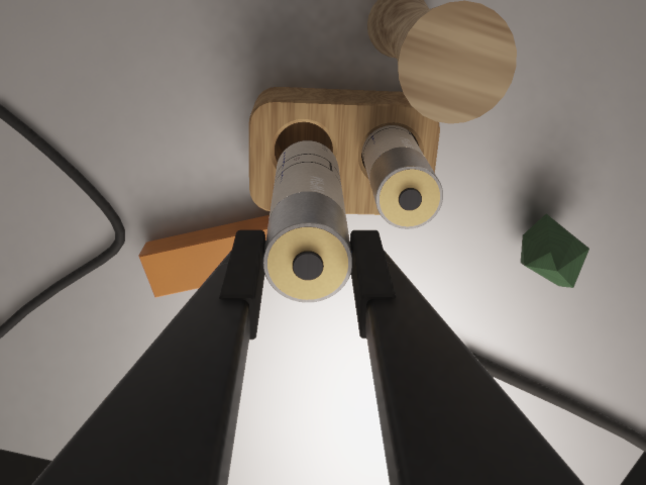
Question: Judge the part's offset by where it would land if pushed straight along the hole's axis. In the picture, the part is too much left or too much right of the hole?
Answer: Too much right
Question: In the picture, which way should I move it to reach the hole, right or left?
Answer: left
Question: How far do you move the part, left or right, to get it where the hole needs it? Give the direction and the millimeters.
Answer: 1 mm left
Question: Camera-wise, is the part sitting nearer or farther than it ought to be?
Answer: nearer
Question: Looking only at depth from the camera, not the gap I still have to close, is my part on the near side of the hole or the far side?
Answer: It's on the near side.
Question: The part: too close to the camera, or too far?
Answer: Too close
